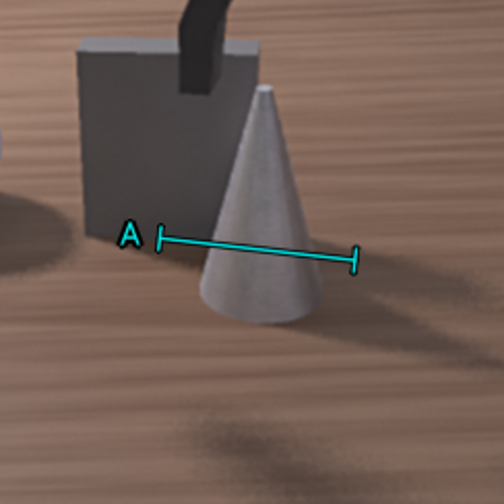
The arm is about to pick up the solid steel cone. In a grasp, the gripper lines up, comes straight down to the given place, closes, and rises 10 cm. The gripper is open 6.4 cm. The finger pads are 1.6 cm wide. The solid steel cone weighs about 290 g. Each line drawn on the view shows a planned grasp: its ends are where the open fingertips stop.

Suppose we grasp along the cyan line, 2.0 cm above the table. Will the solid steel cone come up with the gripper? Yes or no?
Yes
